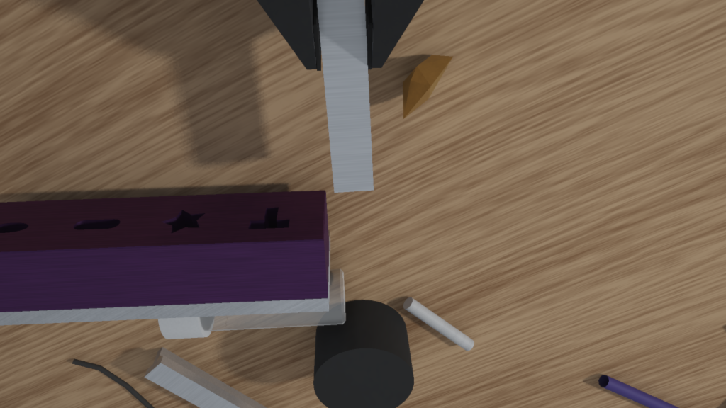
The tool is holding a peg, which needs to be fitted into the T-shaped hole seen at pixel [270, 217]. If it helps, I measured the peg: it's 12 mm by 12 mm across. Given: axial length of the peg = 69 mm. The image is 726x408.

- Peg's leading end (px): (353, 182)
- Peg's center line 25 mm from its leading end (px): (348, 106)
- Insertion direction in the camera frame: [0.02, 0.85, 0.52]
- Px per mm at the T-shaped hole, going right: 3.1
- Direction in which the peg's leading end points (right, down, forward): [0.05, 0.86, 0.51]
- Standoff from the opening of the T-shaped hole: 1.21 cm
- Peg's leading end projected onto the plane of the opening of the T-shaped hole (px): (354, 214)
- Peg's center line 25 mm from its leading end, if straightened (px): (350, 106)
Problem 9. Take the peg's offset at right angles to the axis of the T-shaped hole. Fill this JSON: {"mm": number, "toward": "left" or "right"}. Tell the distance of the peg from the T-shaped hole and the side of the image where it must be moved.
{"mm": 27.1, "toward": "left"}
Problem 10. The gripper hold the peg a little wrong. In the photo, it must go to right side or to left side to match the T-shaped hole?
Left side
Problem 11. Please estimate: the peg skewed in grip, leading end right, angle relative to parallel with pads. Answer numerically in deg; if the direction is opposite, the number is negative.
2.1
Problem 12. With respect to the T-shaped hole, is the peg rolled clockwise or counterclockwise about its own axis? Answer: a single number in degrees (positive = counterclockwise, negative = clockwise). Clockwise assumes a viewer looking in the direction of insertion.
0.0
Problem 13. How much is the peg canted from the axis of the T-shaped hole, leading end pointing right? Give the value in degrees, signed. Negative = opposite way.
1.7
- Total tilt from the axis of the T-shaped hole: 1.9°
